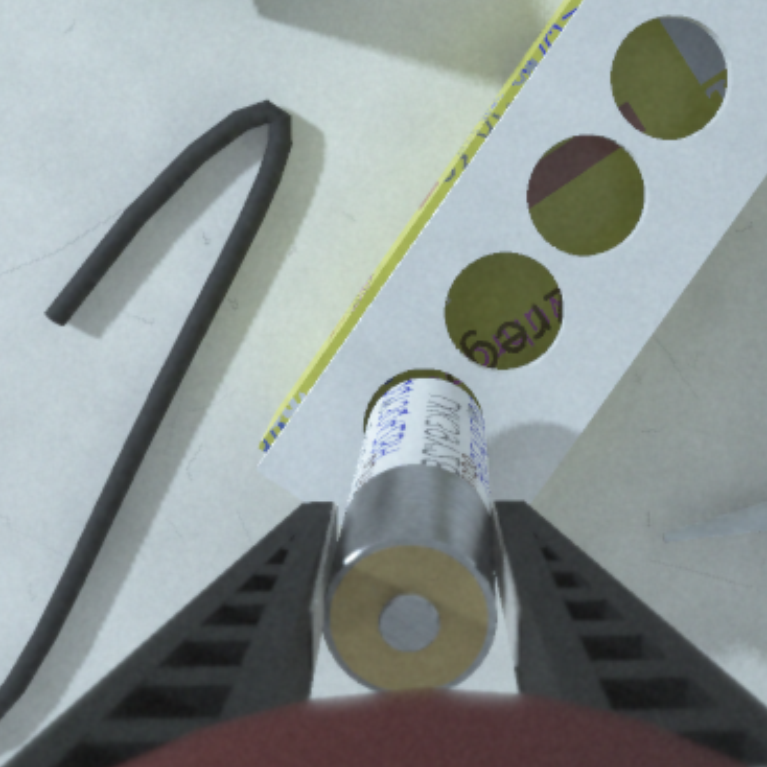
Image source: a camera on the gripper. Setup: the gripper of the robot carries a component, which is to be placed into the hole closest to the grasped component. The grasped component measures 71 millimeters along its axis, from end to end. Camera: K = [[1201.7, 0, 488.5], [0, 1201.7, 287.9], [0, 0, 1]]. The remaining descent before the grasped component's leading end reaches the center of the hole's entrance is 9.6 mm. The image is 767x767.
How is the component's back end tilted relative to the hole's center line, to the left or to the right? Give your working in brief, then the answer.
Tip at [426, 434]
50 mm back along its center line: [415, 551]
If it were straight, that would be at [431, 521]
The difference has a component of 15.9 px to the left
At about 7.41 px/mm, that's 15.9 / 7.41 = 2.1 mm
Its back end leans asin(2.1 / 50) = 2° that way, so its tip points to the right
Final answer: left
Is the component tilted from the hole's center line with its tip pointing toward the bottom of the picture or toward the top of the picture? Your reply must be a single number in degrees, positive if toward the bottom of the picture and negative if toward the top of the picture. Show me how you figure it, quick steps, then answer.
Tip at [426, 434]
50 mm back along its center line: [415, 551]
If it were straight, that would be at [431, 521]
The difference has a component of 30.3 px toward the bottom of the picture
At about 7.18 px/mm, that's 30.3 / 7.18 = 4.2 mm
Its back end leans asin(4.2 / 50) = 5° that way, so its tip points toward the top of the picture
Final answer: -5
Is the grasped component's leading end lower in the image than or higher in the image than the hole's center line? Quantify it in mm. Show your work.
Tip at [426, 434], hole at [423, 428]
Gap along the axis ≈ 9.6 mm
Pushed straight in, it lands at [425, 422]
Its miss has a component of 5.4 px toward the top of the picture
Scale that way ≈ 5.33 px/mm
Offset = 5.4 / 5.33 = 1.0 mm
Final answer: 1.0 mm higher
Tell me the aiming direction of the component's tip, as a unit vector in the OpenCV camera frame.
[-0.02, -0.20, 0.98]
